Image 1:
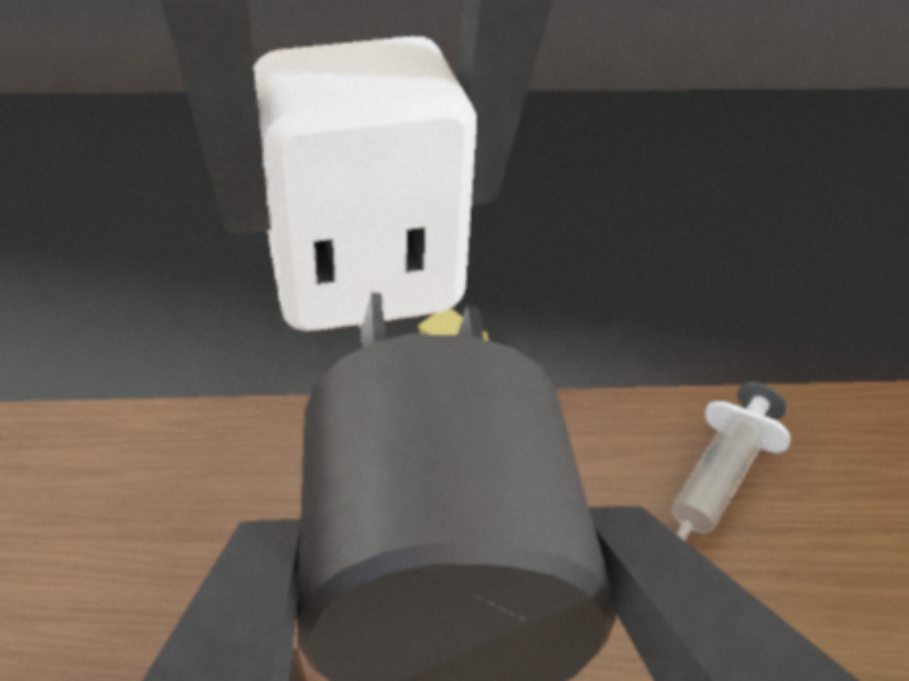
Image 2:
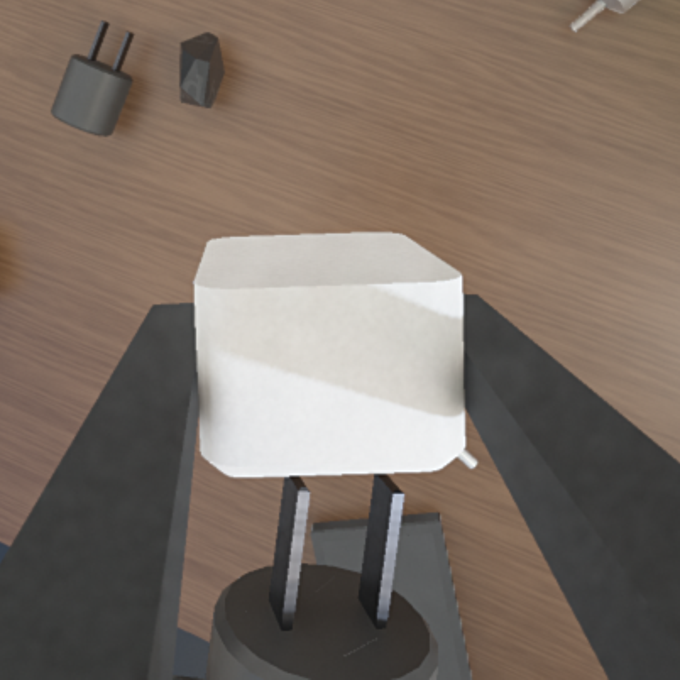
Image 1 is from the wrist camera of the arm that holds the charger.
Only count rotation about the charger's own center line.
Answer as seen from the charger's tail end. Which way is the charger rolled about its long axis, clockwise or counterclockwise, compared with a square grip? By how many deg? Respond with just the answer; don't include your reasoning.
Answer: Clockwise, 13°
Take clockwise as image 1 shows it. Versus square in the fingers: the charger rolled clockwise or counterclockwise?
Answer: Clockwise
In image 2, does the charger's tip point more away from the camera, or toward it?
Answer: Toward
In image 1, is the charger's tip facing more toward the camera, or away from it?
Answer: Away
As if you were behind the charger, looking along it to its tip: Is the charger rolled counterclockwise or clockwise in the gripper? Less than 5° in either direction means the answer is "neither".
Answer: Clockwise
